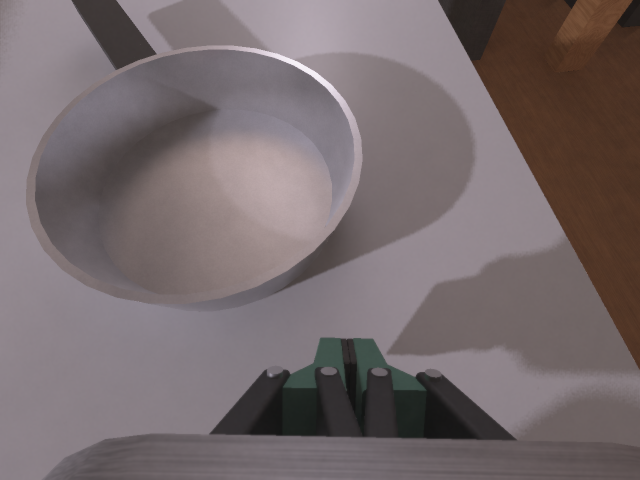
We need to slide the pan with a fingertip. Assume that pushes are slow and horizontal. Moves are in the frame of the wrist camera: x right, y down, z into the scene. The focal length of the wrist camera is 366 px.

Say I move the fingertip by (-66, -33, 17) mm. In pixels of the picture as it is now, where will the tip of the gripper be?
(181, 272)

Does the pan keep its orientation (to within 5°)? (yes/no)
no
